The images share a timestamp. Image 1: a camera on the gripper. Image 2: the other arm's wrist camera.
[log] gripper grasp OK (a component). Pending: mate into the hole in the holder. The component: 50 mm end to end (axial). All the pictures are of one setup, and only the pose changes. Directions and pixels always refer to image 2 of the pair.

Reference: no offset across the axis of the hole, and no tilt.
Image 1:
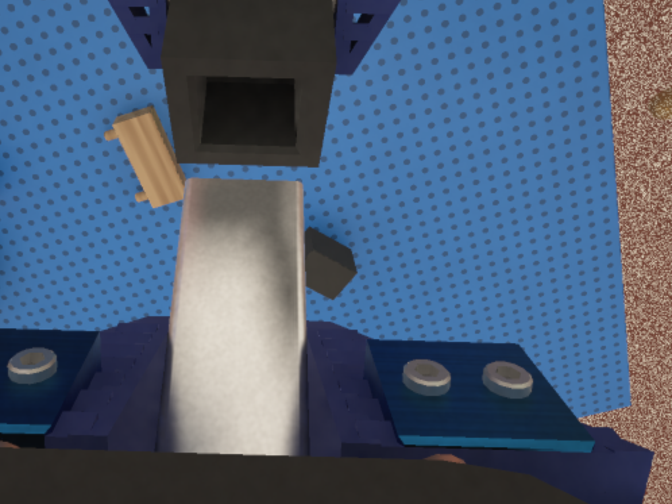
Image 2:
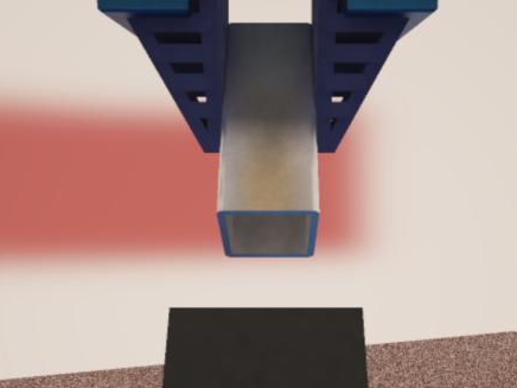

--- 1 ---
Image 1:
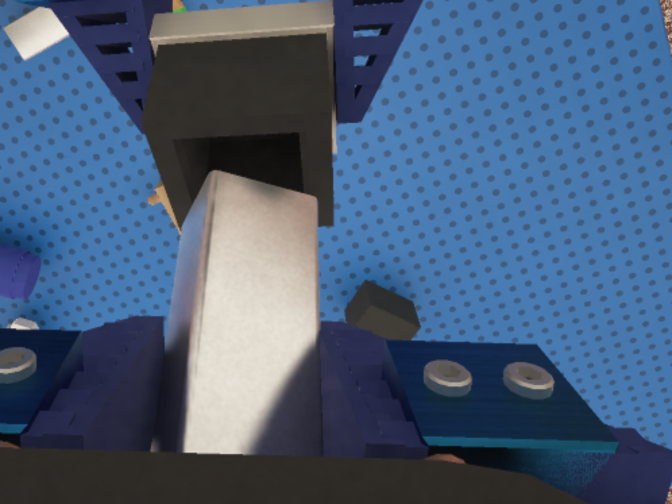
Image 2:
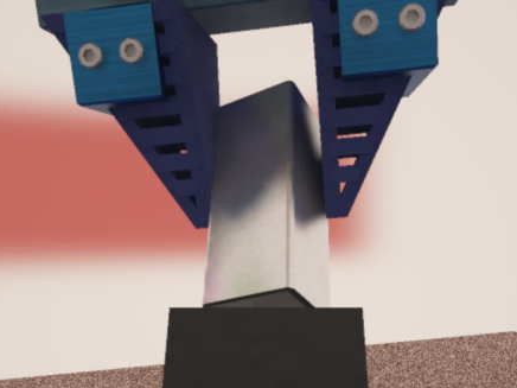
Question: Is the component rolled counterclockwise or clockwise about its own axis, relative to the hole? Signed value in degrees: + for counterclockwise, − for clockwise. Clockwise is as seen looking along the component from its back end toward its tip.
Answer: -27
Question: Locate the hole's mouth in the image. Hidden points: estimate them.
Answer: (267, 337)
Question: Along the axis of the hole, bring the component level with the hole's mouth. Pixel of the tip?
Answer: (268, 342)
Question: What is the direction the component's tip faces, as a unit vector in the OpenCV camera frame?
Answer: [-0.01, 0.90, -0.43]

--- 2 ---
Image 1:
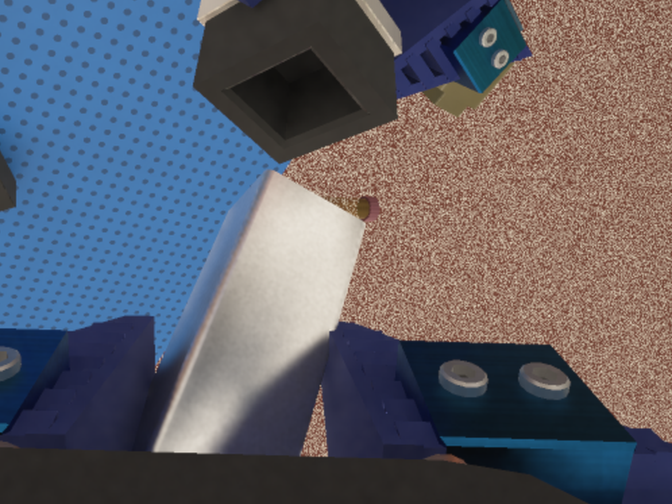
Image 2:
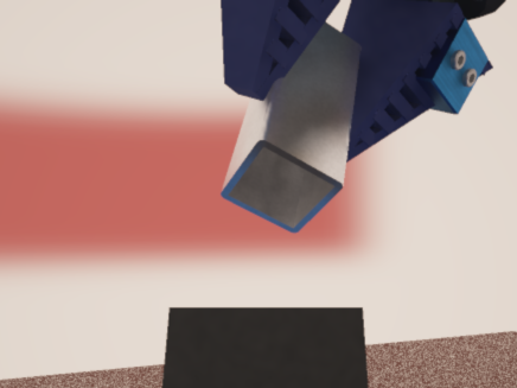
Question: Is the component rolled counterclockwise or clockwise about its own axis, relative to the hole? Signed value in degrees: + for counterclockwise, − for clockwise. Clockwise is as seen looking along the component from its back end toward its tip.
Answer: 29
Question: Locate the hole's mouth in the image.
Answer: (267, 337)
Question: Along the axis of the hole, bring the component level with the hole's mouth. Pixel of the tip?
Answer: (279, 332)
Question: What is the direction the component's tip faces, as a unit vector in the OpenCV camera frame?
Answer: [-0.16, 0.81, -0.56]

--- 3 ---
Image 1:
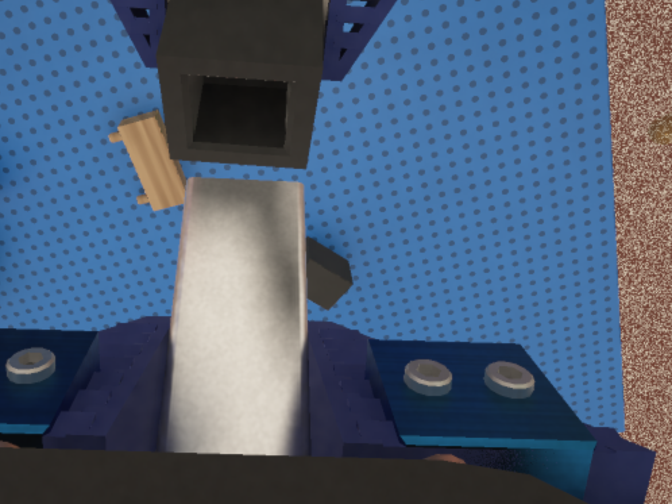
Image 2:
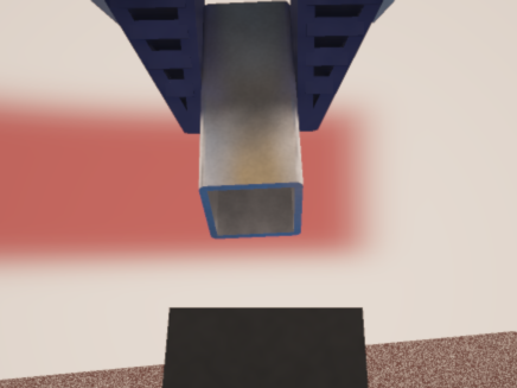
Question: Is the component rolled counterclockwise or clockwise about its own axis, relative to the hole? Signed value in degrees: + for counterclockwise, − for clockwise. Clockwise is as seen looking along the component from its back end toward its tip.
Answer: -1
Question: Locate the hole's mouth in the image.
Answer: (267, 337)
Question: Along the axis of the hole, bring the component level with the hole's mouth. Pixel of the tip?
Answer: (250, 331)
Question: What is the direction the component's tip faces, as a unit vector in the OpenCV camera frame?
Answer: [0.04, 0.91, -0.42]
